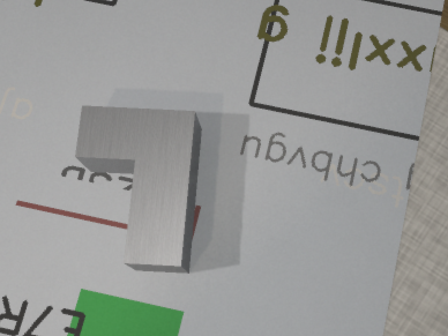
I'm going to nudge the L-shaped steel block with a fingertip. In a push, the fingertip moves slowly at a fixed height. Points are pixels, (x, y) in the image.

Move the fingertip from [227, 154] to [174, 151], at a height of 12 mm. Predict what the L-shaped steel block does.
It slides, and turns counterclockwise by about 10° (seen from above).
